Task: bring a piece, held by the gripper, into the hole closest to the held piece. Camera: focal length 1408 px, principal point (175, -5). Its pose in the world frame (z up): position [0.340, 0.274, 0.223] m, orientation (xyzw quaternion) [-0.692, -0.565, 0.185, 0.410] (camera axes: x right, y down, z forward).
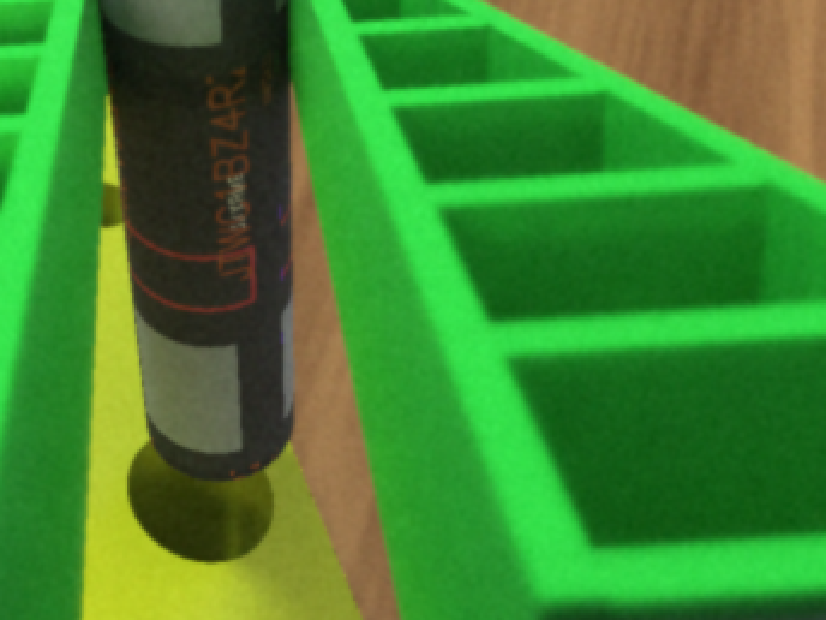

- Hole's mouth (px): (200, 492)
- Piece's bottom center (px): (220, 416)
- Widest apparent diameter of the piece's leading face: 147 px
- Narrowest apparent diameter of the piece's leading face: 124 px
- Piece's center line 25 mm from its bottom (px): (212, 297)
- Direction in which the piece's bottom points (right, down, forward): [0.06, 0.80, 0.60]
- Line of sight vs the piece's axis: 36 deg
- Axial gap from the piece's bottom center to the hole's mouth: 12.6 mm
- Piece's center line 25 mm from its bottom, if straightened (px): (263, 301)
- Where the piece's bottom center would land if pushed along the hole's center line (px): (200, 468)
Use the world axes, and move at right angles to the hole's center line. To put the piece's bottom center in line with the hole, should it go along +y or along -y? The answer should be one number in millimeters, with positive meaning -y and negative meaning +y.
1.2
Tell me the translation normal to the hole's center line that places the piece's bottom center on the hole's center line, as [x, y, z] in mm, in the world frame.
[3.7, -1.2, 0.0]
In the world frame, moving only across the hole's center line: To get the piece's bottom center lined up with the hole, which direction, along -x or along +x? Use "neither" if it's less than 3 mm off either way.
+x
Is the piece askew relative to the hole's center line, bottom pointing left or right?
Right
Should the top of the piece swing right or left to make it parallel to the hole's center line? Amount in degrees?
15 deg right
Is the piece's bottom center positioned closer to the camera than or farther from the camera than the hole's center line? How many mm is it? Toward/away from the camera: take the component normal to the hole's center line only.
3.7 mm farther
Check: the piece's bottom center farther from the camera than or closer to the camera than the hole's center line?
Farther
